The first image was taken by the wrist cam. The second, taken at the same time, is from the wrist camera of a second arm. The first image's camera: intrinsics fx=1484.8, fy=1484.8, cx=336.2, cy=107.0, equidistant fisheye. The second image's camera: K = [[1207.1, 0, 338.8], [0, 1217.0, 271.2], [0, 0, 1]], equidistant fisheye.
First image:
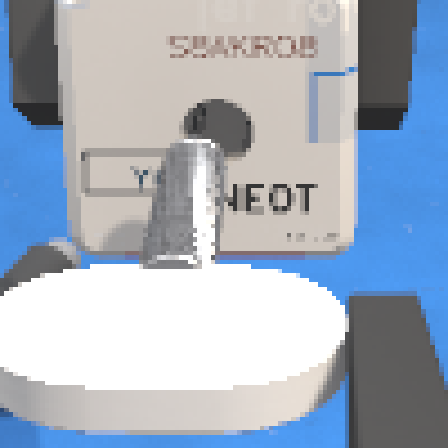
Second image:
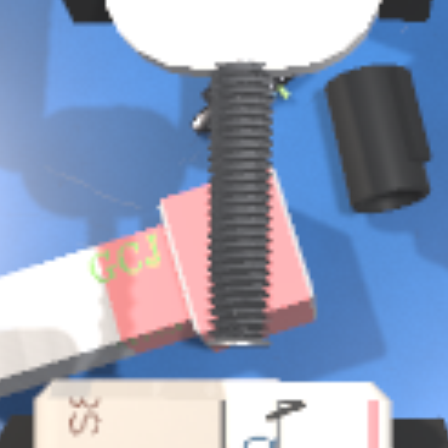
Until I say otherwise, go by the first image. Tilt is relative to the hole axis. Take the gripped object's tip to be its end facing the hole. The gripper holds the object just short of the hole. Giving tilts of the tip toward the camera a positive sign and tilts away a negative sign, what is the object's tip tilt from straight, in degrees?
-3°

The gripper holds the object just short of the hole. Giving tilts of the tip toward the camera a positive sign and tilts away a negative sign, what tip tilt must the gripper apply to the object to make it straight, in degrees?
+3°

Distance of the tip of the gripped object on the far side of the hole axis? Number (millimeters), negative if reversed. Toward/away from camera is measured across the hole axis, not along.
3

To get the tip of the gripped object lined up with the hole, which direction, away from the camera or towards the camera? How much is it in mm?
3 mm towards

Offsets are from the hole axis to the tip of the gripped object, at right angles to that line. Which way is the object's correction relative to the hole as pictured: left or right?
Right

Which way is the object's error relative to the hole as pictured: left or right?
Left
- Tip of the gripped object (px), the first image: (195, 166)
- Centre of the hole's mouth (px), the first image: (217, 132)
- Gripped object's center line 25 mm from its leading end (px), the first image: (179, 256)
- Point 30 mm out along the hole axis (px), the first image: (202, 247)
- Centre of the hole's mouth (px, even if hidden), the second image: (215, 389)
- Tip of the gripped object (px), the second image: (238, 346)
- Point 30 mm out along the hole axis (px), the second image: (219, 130)
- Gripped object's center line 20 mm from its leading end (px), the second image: (240, 174)
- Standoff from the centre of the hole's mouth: 5 mm
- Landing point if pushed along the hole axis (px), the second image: (238, 390)
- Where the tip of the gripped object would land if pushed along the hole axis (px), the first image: (197, 149)
